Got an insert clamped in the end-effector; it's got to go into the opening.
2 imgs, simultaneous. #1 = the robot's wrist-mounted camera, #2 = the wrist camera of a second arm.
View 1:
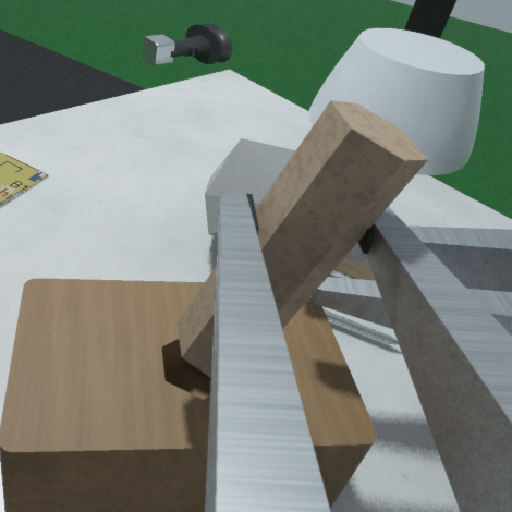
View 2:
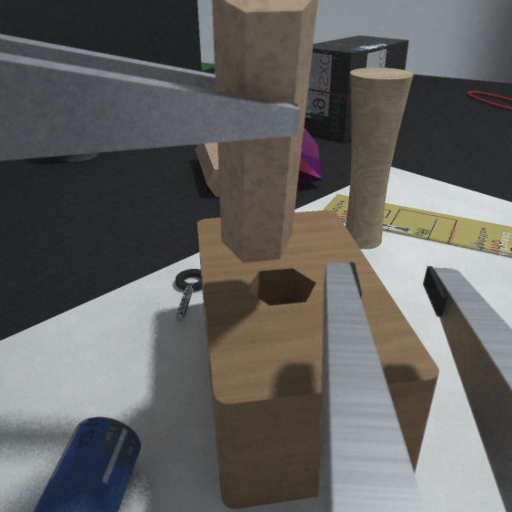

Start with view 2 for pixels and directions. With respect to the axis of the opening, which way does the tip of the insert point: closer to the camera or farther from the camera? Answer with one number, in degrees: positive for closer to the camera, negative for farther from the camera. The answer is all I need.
-17
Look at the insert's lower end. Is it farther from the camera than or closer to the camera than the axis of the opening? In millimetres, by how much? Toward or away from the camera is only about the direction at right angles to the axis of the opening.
1 mm closer
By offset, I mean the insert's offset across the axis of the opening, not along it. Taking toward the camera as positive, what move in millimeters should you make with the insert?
-1 mm
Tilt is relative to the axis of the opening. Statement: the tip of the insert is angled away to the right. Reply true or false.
false
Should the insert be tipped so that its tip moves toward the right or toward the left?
Its tip should move toward the right.
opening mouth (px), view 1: (197, 363)
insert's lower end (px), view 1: (211, 346)
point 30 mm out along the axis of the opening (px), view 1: (215, 296)
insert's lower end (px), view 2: (256, 238)
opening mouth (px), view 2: (281, 285)
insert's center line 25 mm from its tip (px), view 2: (259, 176)
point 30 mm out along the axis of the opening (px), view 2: (283, 205)
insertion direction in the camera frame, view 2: [0.00, 0.86, 0.51]
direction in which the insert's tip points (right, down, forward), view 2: [-0.03, 0.67, 0.74]
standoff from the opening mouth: 19 mm
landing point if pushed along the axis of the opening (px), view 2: (257, 287)
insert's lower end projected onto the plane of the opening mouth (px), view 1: (199, 387)
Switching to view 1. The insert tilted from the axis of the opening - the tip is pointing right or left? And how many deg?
16 degrees left
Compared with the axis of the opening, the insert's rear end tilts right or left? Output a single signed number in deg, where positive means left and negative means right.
-16
